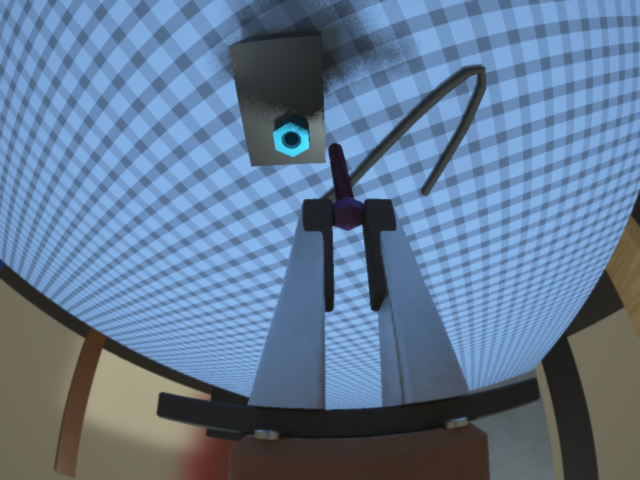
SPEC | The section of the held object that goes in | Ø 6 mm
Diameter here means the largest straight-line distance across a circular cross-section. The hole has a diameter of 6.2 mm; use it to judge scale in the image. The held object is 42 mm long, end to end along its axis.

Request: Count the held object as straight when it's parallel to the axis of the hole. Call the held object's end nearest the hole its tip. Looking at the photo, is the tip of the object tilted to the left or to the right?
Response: To the left.
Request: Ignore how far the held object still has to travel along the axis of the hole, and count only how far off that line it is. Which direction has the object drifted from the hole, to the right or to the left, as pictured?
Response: It has drifted to the right.
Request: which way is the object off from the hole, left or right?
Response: right
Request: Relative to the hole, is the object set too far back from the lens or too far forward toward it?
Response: Too far back from the lens, 1.2 mm.
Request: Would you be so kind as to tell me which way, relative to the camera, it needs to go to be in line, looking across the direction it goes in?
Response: Toward the camera
